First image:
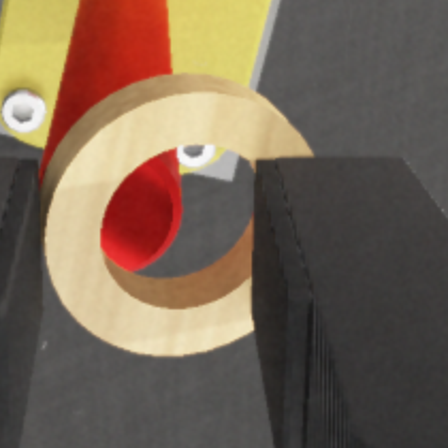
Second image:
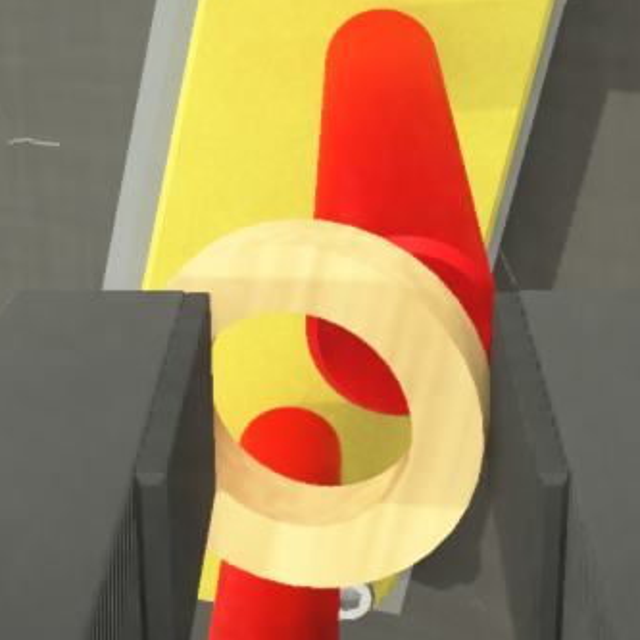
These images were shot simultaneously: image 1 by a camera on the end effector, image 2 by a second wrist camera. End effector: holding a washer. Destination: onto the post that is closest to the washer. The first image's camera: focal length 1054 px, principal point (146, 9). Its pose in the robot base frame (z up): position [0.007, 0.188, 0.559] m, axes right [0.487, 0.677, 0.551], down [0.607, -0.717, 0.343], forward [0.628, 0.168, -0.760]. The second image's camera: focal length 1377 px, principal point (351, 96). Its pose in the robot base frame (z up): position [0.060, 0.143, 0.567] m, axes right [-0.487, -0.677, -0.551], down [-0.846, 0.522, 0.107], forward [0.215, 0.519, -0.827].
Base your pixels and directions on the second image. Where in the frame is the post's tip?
(404, 333)

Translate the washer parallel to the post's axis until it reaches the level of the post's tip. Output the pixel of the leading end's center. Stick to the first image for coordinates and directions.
(173, 187)

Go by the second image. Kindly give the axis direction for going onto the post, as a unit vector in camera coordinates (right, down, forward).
[0.00, -0.27, 0.96]

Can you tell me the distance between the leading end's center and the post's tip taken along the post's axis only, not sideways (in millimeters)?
2.3 mm

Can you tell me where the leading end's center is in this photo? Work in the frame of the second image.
(316, 385)

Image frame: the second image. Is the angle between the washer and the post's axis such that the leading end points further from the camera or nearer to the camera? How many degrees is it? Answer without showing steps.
further, 1°

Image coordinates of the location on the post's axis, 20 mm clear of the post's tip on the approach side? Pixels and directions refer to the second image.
(421, 537)

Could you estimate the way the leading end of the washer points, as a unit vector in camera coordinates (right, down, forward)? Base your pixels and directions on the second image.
[0.23, -0.25, 0.94]

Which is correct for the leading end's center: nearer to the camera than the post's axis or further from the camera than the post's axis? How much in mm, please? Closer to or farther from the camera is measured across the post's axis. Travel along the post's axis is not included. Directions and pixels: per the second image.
further, 2.0 mm

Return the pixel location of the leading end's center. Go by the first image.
(174, 201)

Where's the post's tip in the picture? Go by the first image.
(107, 213)

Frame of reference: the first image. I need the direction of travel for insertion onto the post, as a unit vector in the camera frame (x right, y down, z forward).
[0.00, -0.27, 0.96]

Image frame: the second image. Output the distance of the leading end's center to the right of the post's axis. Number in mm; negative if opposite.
-5.0

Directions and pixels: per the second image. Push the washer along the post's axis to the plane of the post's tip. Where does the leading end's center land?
(317, 366)

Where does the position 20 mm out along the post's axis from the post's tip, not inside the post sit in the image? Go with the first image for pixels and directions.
(94, 375)

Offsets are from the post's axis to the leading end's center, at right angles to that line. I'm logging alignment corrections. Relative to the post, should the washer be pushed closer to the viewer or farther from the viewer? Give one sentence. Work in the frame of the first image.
It should be pushed farther from the viewer.

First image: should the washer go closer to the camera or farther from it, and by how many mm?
farther from the camera, 2.2 mm
